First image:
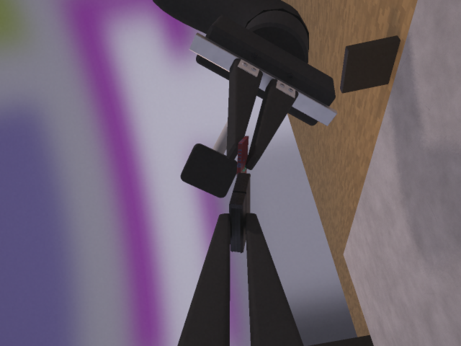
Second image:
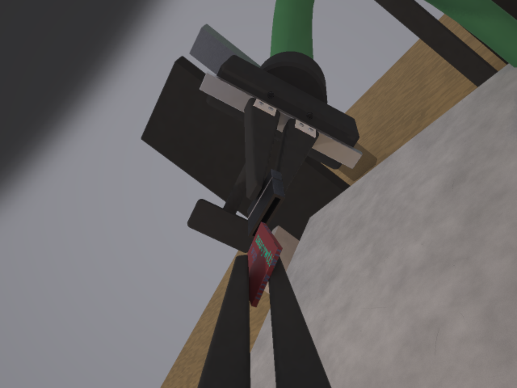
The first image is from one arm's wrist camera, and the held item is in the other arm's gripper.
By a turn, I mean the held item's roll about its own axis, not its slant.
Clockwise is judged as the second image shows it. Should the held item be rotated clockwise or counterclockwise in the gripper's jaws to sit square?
counterclockwise
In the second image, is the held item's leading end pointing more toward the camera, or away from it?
away
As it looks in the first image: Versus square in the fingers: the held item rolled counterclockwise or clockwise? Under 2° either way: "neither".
counterclockwise
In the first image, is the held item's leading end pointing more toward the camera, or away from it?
toward
